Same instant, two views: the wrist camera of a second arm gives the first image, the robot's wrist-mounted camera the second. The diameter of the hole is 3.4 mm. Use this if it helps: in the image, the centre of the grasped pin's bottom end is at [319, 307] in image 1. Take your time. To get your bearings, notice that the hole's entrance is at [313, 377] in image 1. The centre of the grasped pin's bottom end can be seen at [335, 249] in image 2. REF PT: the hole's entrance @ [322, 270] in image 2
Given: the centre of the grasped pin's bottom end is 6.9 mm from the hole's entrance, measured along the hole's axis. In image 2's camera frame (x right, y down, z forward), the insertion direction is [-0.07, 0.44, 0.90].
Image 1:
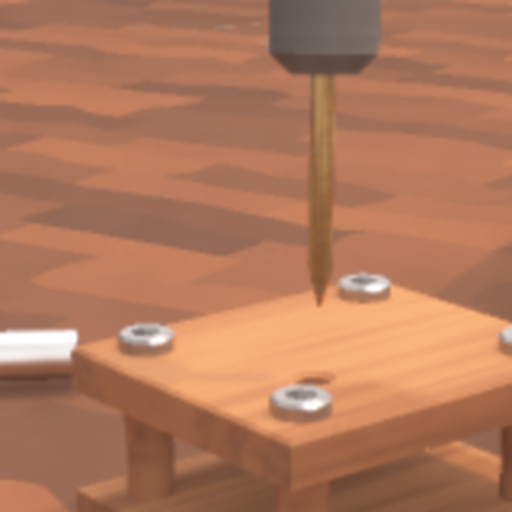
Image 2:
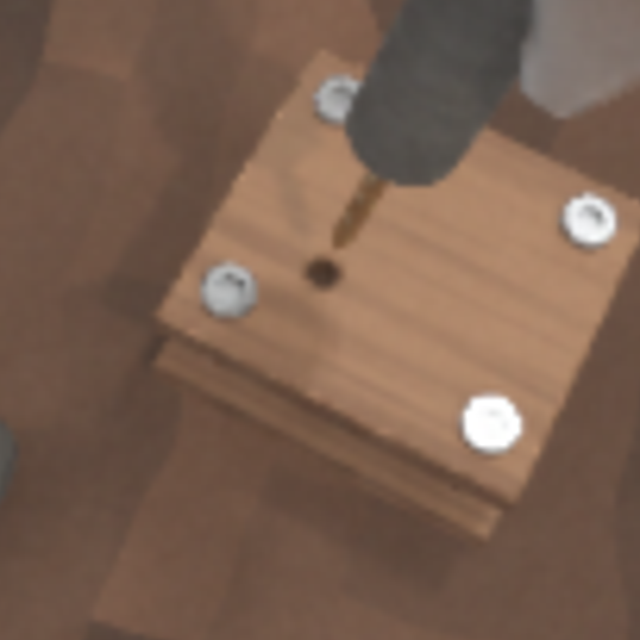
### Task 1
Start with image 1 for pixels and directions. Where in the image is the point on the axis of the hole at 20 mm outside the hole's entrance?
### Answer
[311, 174]

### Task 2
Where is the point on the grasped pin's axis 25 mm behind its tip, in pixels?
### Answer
[323, 43]

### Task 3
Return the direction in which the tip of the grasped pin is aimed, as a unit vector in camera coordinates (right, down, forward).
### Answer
[-0.01, 0.99, 0.10]

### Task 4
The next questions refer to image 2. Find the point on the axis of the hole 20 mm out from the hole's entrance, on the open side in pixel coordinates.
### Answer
[343, 188]

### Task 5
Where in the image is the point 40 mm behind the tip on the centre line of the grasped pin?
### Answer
[464, 33]

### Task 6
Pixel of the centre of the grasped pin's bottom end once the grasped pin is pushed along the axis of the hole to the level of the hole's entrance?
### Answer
[328, 275]

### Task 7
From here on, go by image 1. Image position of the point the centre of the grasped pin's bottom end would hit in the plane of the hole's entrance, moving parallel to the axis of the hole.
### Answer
[320, 376]

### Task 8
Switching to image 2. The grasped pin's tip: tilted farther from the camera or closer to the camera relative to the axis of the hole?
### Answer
closer

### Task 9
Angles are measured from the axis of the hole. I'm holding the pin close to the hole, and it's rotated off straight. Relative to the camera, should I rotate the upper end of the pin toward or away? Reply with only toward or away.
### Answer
toward

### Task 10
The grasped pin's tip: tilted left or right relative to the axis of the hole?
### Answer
left

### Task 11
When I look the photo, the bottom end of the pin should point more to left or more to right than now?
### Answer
right

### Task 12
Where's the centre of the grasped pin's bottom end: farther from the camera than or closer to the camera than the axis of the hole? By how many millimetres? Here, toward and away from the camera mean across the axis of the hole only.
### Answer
closer, 0.3 mm

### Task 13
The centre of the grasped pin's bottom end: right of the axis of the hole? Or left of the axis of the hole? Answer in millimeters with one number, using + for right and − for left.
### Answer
0.6
